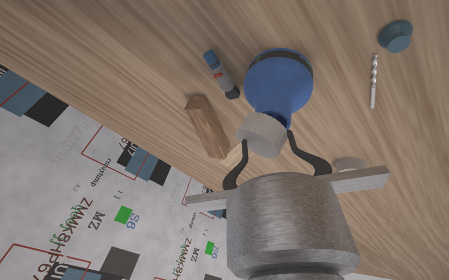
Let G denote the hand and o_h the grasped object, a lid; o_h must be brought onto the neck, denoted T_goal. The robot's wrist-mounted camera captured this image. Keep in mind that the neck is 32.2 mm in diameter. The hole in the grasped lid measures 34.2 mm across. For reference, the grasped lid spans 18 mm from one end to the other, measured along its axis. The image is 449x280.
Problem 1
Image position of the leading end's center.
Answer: [266, 127]
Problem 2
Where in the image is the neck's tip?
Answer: [271, 123]
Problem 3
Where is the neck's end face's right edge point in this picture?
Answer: [289, 126]
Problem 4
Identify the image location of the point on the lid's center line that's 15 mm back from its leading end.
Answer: [257, 141]
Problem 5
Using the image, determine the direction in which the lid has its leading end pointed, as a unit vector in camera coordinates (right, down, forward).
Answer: [0.53, -0.78, 0.33]
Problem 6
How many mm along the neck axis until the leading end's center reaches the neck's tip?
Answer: 7.0 mm
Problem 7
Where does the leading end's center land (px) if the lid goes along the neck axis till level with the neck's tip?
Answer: [267, 121]
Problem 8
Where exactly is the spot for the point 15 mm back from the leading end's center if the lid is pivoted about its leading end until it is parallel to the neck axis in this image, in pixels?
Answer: [263, 142]
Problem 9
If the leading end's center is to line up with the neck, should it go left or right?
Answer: Right
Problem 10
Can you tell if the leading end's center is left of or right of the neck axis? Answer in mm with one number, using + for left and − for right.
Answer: 3.7
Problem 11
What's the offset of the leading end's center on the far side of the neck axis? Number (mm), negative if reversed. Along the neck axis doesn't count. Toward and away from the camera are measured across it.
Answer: -2.0
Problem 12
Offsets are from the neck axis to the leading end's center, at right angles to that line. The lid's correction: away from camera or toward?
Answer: Away from the camera.
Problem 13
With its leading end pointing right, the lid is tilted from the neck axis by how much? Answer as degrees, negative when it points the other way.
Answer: 19
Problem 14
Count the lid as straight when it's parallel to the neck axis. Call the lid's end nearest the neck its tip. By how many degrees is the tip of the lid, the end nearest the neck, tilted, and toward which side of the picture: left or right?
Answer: 19° to the right
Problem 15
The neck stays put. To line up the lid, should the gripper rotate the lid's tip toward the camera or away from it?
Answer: Rotate the tip 9° away from the camera.
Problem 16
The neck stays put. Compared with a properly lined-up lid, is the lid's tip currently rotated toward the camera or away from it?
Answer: The tip is rotated 9° toward the camera.
